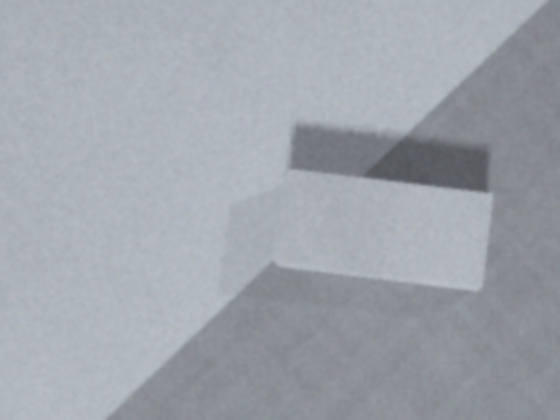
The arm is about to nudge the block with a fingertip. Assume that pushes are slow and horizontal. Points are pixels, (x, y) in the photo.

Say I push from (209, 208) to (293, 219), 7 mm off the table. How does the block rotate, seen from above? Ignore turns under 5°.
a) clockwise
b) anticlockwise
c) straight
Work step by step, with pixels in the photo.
In the photo, it goes mostly right.
The center of mass is at (383, 231).
The push's line passes through the center of mass.
Pushing right, through the center of mass, slides it with almost no turn.
Answer: c
